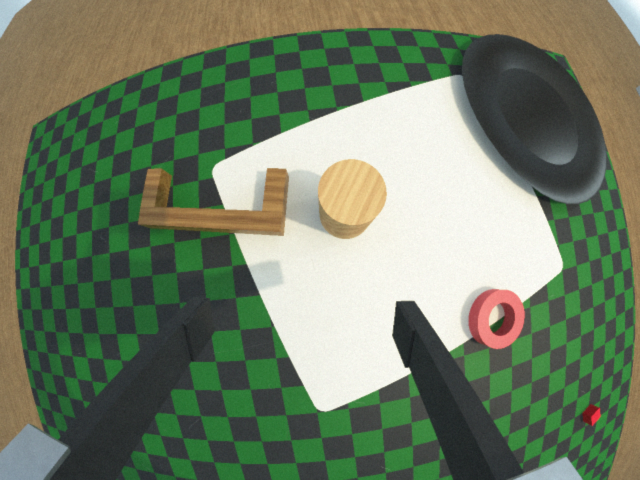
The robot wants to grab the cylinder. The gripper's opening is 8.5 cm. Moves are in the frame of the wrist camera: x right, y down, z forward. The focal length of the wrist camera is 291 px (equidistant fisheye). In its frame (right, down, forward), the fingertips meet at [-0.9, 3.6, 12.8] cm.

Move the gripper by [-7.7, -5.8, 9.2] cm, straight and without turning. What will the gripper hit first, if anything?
Nothing

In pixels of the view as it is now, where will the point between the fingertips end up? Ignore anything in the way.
[212, 211]
